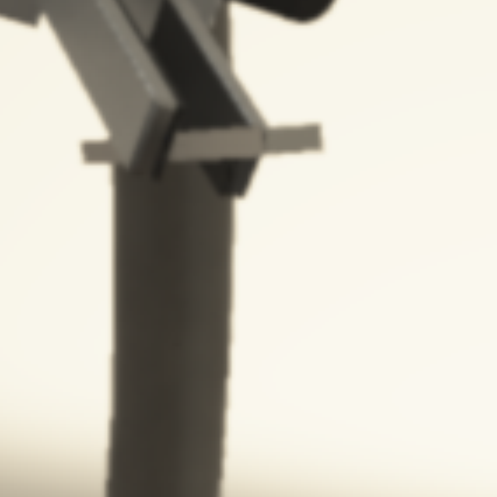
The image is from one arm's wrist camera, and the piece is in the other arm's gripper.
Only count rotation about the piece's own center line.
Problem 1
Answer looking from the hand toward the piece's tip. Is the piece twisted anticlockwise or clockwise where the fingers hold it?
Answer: Clockwise
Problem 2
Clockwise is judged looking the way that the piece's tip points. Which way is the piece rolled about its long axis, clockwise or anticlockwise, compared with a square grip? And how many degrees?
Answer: 17° clockwise
